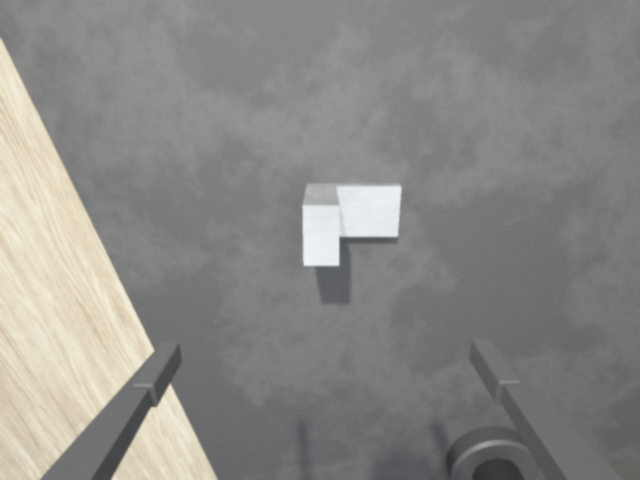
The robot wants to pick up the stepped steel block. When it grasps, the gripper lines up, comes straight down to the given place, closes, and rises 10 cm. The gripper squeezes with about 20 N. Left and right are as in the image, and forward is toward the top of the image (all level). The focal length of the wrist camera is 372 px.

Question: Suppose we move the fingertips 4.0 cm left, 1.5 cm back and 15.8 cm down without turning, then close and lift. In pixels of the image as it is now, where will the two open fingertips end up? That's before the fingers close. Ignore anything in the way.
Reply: (205, 234) and (330, 233)

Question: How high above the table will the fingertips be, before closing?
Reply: 4.4 cm

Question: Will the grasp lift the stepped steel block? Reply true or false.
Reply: false

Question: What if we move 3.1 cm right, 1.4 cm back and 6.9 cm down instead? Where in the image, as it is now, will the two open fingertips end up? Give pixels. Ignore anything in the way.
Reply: (294, 291) and (475, 289)

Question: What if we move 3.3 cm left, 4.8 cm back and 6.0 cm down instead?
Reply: (170, 358) and (348, 356)

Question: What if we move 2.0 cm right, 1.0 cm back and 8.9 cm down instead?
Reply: (277, 266) and (443, 264)
